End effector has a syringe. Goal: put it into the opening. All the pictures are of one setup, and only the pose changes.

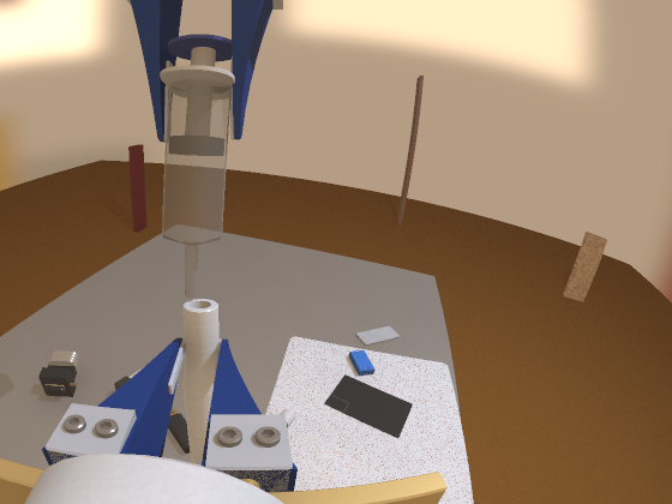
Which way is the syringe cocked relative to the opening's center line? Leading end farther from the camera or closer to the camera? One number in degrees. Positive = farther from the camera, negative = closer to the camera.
1
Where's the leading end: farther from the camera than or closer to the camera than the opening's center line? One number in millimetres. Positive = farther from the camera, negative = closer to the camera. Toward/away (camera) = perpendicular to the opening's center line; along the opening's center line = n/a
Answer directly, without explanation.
5.3
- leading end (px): (190, 295)

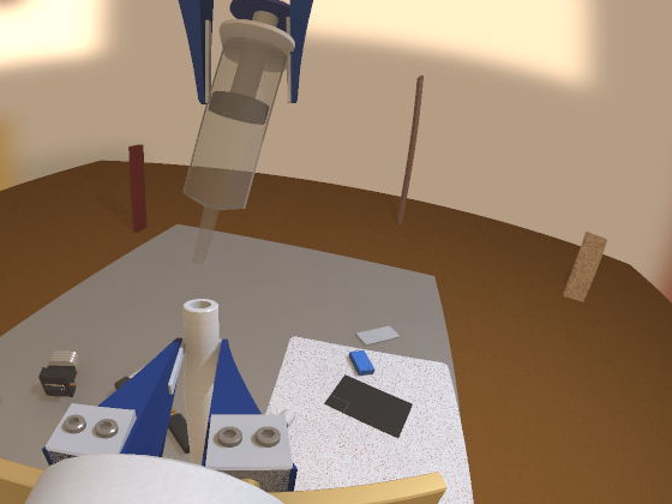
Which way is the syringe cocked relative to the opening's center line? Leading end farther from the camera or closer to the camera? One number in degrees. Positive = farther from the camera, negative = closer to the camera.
2
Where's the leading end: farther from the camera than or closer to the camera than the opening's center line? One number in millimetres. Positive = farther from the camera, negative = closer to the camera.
-0.8
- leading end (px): (198, 262)

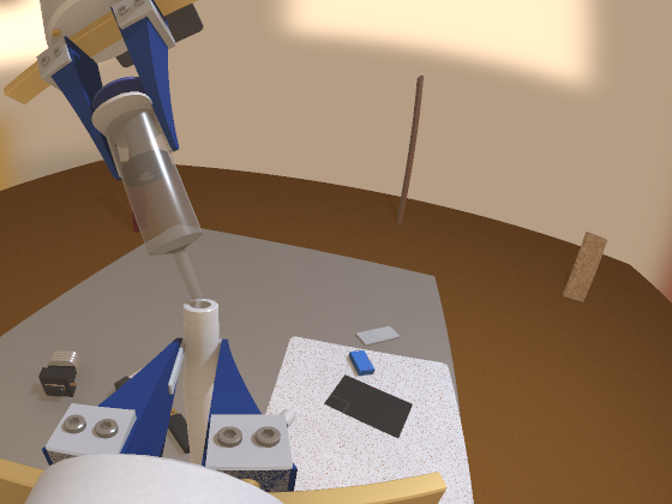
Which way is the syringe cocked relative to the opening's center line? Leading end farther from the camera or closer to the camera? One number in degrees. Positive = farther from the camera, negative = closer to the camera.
-20
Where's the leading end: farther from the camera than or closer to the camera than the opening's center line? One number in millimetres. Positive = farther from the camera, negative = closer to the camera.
1.3
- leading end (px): (198, 300)

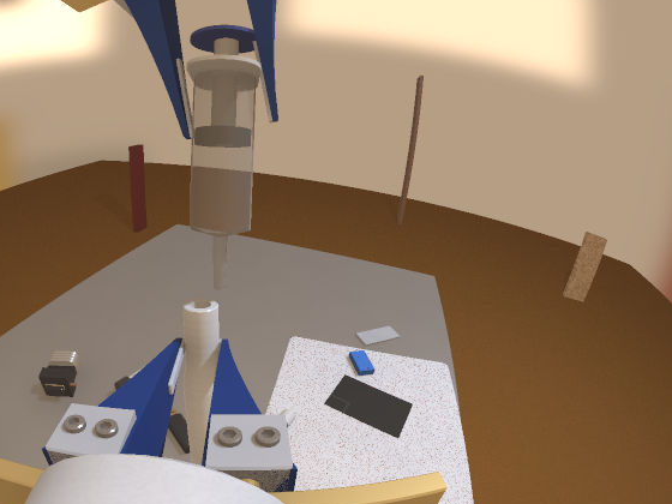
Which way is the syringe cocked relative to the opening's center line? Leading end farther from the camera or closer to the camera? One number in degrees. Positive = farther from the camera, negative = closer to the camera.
0
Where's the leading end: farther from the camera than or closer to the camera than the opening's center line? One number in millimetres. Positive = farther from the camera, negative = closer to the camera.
4.1
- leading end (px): (219, 288)
